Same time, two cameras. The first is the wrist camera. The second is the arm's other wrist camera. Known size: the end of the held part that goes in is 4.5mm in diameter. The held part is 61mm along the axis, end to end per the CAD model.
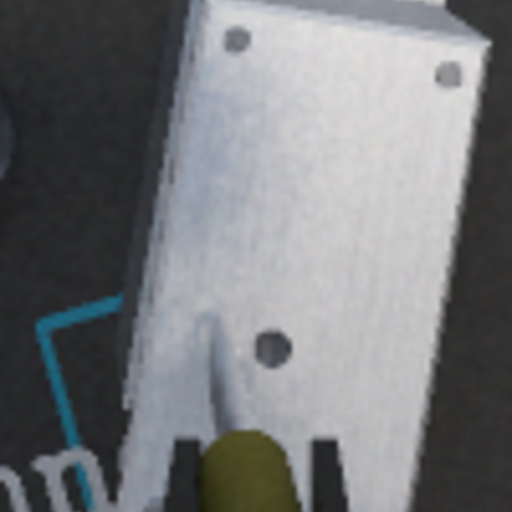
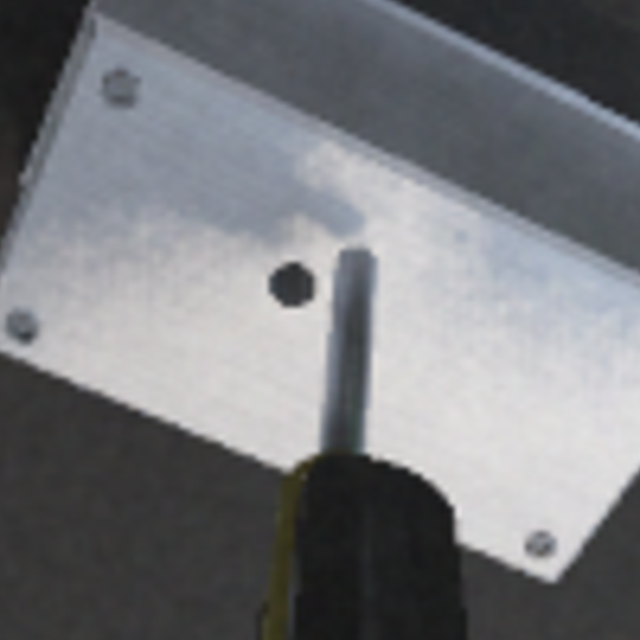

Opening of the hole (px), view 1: [272, 348]
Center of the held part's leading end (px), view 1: [216, 334]
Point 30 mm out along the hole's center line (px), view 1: [285, 451]
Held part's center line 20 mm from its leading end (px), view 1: [228, 399]
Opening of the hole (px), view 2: [293, 285]
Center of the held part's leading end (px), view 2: [356, 264]
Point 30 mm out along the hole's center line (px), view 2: [277, 434]
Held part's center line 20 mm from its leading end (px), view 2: [347, 375]
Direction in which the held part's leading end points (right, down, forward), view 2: [0.06, -0.67, 0.74]
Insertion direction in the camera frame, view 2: [0.04, -0.62, 0.78]
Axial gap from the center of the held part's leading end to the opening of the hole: 7 mm
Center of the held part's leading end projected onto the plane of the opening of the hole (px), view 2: [357, 234]
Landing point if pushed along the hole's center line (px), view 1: [216, 314]

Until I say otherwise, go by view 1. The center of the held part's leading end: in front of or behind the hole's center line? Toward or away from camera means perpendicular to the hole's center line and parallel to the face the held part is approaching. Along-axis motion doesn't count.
In front

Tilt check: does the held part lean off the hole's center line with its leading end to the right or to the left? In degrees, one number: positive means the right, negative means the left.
-4.0

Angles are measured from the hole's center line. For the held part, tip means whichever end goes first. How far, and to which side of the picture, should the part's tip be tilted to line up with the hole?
4.0° to the right

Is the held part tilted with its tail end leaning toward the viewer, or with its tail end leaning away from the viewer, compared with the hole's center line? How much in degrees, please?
0.4 deg away
